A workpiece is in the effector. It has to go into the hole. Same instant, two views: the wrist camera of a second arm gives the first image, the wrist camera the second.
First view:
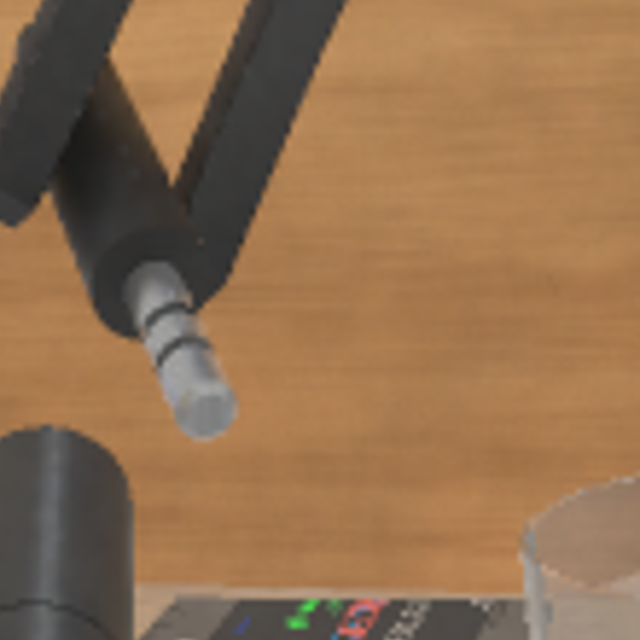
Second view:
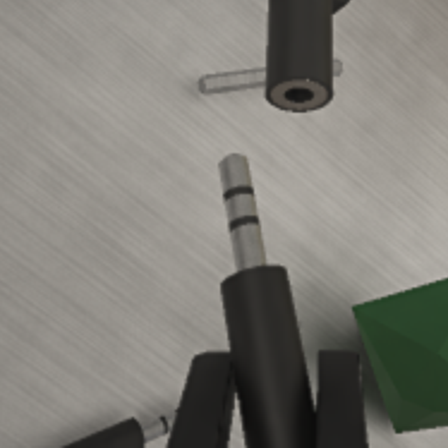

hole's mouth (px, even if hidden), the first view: (45, 507)
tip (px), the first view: (208, 415)
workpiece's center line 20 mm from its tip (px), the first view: (129, 234)
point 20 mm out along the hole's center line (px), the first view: (56, 318)
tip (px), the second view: (232, 158)
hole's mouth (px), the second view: (299, 94)
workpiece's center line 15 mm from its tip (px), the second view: (255, 288)
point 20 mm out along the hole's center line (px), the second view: (297, 252)
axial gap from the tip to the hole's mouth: 10.4 mm
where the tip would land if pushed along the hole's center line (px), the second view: (236, 79)
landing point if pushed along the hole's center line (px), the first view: (215, 521)
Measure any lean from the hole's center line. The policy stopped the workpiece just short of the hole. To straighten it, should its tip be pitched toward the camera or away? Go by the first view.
Its tip should be pitched toward the camera.
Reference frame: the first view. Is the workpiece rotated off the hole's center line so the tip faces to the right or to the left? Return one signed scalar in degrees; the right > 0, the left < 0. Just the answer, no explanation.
12
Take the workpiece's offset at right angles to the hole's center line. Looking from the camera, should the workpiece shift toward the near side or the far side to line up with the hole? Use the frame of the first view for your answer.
Near side
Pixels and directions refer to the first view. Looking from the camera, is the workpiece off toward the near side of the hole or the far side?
Far side
